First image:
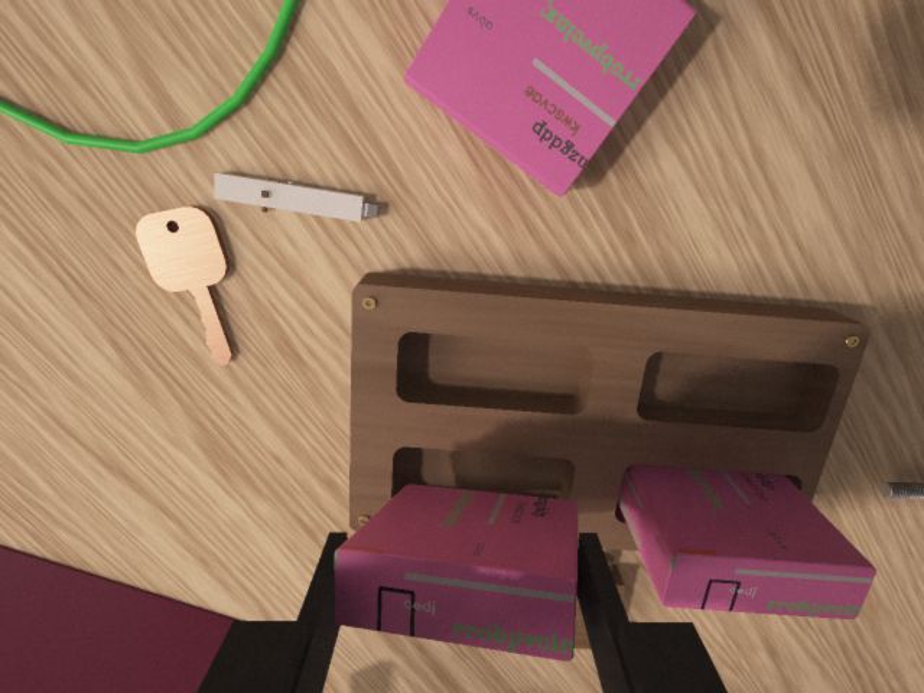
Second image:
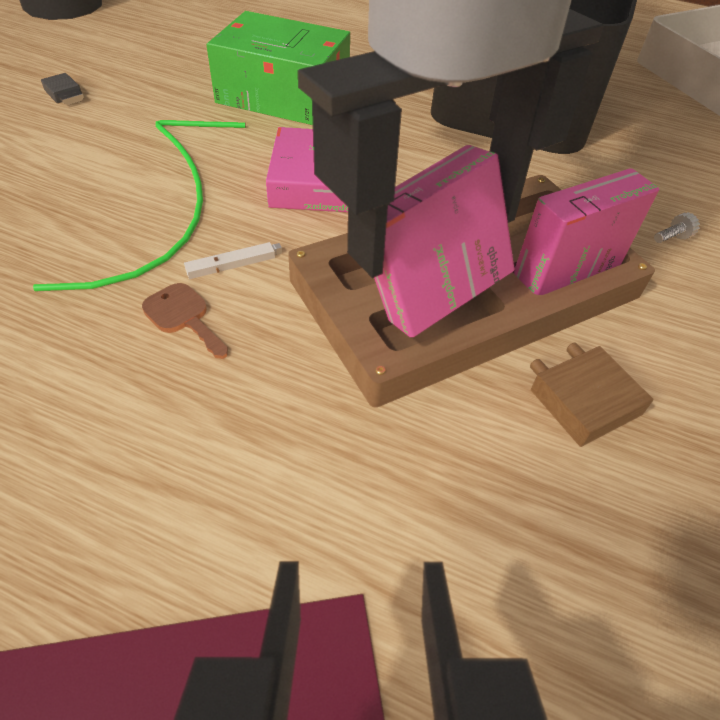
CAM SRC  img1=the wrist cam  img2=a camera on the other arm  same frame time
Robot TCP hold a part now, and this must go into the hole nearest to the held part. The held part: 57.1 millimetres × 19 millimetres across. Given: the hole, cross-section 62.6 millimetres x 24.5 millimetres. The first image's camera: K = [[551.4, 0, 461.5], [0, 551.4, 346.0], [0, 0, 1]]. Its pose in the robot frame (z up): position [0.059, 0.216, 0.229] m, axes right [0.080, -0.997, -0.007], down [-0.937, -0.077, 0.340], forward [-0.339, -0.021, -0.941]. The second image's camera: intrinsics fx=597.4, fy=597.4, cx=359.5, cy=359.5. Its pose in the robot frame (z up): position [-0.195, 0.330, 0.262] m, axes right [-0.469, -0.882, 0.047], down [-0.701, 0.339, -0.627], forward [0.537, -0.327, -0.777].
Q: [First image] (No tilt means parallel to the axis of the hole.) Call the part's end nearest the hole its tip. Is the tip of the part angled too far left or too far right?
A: Too far right
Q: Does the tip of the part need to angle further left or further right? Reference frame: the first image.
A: Further left
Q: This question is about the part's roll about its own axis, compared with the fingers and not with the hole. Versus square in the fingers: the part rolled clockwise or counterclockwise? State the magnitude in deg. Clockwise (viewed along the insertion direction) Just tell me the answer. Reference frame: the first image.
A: 2° clockwise
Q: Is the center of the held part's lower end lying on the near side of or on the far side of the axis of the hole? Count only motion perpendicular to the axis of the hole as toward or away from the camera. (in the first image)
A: far side
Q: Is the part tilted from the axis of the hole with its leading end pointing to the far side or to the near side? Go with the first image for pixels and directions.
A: far side
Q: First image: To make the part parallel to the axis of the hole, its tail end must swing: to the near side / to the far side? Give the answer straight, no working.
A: far side
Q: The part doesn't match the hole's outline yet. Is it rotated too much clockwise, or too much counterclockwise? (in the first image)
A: It's rotated too much counterclockwise.
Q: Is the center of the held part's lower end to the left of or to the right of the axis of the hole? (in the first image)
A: right
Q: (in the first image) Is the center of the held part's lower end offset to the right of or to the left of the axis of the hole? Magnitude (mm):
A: 1.2 mm right
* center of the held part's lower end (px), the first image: (487, 520)
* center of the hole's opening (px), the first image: (482, 483)
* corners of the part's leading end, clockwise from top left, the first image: (404, 483), (578, 500), (575, 559), (403, 538)
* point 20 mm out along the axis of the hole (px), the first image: (484, 520)
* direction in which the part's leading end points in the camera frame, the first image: [0.21, -0.04, 0.98]
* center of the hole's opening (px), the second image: (437, 312)
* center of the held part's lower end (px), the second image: (451, 294)
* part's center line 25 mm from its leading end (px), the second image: (440, 247)
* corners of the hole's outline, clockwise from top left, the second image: (365, 315), (478, 275), (508, 308), (392, 353)
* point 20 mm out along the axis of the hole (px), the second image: (444, 280)
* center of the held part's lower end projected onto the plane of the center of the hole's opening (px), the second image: (446, 317)
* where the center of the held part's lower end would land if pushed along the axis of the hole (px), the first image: (486, 494)
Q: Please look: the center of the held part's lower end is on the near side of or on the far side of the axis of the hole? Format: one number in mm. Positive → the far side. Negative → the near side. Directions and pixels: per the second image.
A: -2.0
